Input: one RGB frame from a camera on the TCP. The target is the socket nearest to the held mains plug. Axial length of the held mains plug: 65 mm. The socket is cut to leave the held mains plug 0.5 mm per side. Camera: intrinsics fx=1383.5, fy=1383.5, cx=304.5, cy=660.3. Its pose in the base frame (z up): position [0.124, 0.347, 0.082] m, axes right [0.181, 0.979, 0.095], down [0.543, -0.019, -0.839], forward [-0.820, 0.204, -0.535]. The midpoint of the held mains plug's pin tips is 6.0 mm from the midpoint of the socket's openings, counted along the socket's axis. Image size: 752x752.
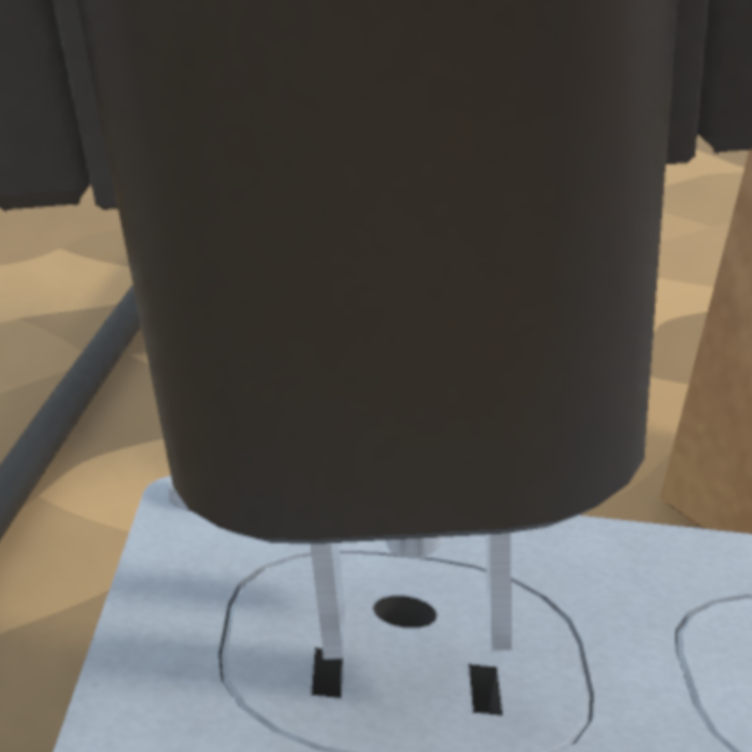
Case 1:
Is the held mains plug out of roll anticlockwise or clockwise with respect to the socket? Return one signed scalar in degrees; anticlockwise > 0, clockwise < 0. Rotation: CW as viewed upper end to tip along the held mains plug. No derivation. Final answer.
0
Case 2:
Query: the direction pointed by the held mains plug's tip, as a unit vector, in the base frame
[-0.12, 0.22, -0.97]
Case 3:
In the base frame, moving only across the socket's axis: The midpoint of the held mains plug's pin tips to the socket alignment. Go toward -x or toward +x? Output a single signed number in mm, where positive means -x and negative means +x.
0.8
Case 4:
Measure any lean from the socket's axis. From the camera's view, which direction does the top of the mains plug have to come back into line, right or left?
Right
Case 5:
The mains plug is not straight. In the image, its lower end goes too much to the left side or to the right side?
right
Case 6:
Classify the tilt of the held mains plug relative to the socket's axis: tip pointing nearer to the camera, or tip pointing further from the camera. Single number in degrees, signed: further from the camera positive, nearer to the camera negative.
11
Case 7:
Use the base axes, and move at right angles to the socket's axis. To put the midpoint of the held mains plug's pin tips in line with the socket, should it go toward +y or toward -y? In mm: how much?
+y, 0.2 mm
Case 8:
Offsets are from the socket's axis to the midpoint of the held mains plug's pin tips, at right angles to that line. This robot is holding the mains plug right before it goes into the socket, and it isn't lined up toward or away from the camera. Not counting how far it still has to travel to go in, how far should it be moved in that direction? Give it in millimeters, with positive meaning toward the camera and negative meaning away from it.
-0.8 mm
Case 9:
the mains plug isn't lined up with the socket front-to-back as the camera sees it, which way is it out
forward, toward the camera
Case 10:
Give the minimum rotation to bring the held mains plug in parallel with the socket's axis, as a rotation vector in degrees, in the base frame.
[-13, -7, 0]
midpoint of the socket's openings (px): (405, 647)
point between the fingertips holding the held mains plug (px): (389, 148)
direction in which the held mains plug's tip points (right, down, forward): [0.10, 0.74, 0.66]
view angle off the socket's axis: 59°
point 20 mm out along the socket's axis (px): (441, 423)
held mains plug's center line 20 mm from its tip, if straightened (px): (453, 351)
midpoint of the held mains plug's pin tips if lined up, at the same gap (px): (415, 584)
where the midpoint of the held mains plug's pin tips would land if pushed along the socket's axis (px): (405, 652)
